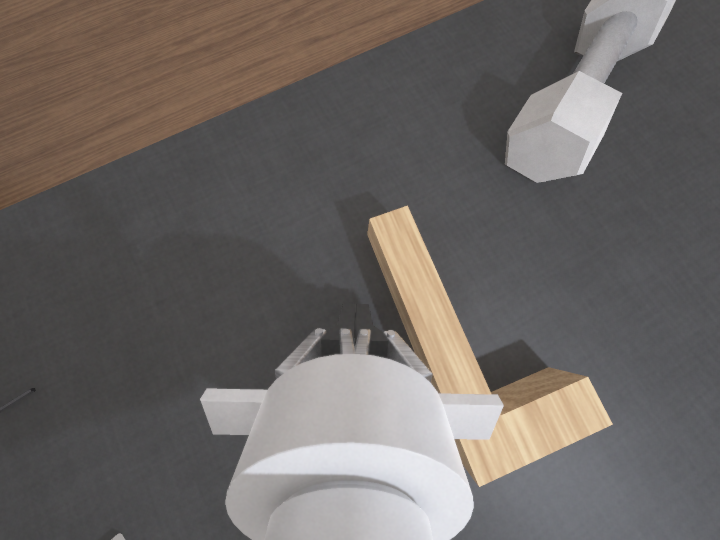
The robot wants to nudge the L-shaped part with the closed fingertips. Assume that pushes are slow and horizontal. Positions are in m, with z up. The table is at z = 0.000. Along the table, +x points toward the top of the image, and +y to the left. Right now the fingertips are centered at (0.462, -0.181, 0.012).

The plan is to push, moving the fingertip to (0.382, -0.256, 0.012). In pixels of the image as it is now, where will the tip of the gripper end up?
(472, 443)

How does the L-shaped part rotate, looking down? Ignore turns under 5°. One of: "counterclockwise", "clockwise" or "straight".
counterclockwise
